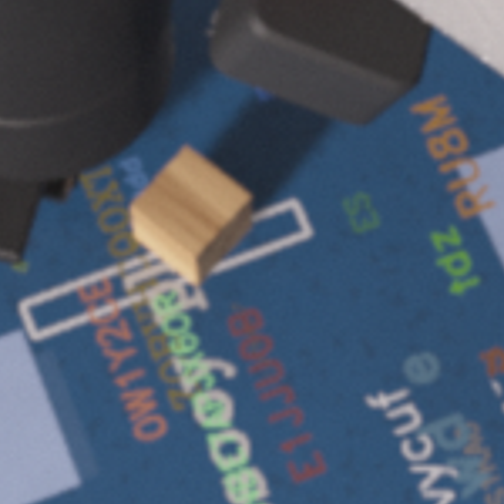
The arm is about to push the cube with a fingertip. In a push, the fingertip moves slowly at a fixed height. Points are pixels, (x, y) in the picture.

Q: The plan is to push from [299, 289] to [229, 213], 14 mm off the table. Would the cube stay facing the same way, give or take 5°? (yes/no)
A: no
